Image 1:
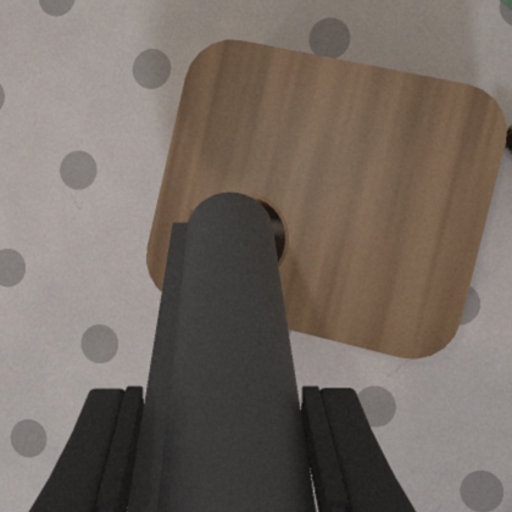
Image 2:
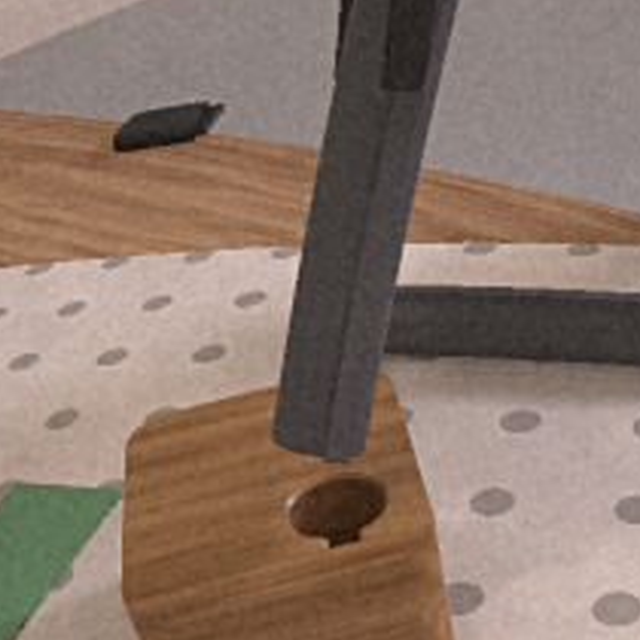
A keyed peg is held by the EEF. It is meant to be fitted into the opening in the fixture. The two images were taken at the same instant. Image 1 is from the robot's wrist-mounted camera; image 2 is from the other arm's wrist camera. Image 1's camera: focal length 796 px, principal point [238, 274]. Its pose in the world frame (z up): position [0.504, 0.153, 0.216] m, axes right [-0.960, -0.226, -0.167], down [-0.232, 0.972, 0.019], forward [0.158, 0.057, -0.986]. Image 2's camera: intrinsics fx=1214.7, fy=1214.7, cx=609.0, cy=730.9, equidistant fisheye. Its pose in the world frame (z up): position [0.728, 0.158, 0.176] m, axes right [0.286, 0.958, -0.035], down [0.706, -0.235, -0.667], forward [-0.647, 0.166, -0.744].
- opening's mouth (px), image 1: [242, 238]
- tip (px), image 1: [229, 232]
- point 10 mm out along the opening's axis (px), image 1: [235, 237]
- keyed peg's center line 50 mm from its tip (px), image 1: [232, 354]
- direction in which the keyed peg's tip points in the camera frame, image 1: [-0.02, -0.42, 0.91]
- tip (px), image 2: [317, 444]
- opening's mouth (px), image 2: [335, 504]
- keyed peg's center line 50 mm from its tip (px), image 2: [366, 179]
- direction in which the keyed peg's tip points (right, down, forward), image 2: [-0.23, 0.87, 0.44]
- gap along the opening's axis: 14.8 mm
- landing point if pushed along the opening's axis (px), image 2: [331, 506]
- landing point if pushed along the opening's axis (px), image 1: [241, 234]

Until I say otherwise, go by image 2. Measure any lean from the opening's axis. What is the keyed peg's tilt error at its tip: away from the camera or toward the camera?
The tip is off by 16° toward the camera.

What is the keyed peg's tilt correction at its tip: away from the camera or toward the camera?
The tip needs 16° away from the camera.

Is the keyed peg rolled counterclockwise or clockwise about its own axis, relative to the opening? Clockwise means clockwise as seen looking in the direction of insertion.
counterclockwise

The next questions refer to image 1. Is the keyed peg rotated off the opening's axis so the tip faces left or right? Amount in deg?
left, 10 deg
